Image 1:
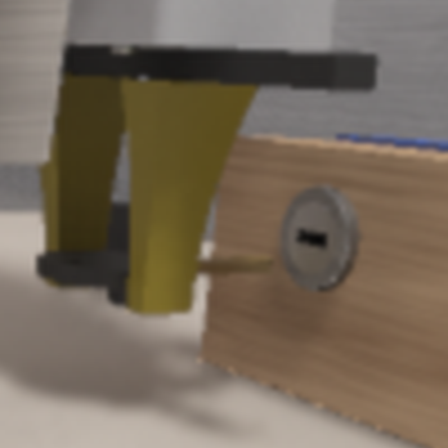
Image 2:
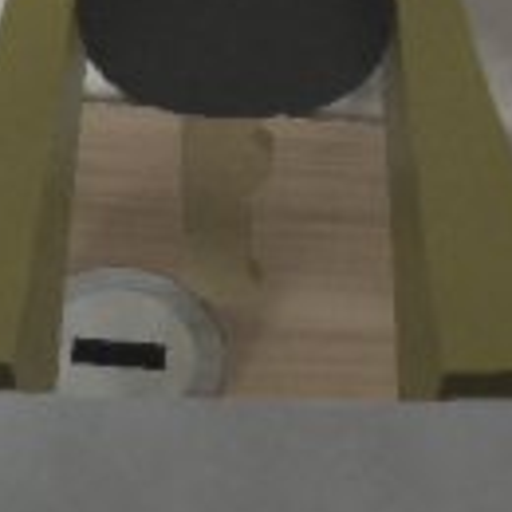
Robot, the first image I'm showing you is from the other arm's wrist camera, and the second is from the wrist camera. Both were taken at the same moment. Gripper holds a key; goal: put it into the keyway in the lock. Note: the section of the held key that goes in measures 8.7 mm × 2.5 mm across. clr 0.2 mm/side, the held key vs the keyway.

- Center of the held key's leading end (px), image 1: [267, 262]
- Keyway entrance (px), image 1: [312, 238]
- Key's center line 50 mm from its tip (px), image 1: [66, 270]
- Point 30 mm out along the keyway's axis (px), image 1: [183, 234]
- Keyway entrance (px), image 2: [118, 354]
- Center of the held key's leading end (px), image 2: [229, 294]
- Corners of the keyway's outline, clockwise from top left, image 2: [72, 337], [166, 344], [165, 370], [70, 363]
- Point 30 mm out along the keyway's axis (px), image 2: [134, 177]
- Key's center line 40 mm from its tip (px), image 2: [234, 13]
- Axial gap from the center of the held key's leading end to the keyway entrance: 1.9 mm
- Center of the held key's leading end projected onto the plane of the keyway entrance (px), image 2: [227, 303]
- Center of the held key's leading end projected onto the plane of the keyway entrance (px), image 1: [275, 262]
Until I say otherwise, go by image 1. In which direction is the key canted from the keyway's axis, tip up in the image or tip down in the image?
Up
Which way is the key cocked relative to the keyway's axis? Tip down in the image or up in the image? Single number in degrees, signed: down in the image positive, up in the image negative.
-3
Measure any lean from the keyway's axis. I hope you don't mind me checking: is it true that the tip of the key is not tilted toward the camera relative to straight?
Yes
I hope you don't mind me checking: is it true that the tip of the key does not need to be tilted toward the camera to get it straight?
No
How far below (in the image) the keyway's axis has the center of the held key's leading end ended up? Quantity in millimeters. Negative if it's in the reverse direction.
+5.2
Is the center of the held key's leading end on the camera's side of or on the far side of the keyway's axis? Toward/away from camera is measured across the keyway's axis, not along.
Far side
